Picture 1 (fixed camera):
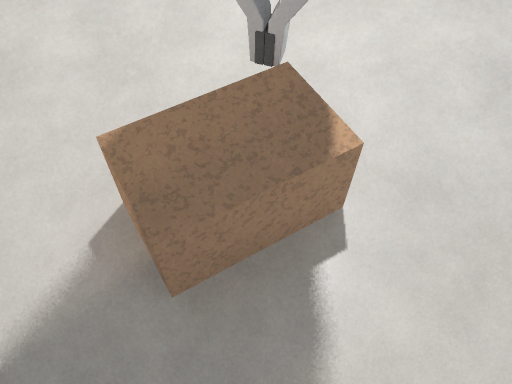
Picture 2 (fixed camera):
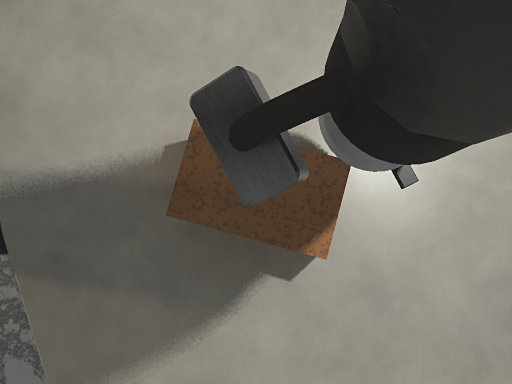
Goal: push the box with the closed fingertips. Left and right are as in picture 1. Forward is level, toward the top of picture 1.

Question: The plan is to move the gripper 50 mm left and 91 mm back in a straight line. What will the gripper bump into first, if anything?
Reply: The box
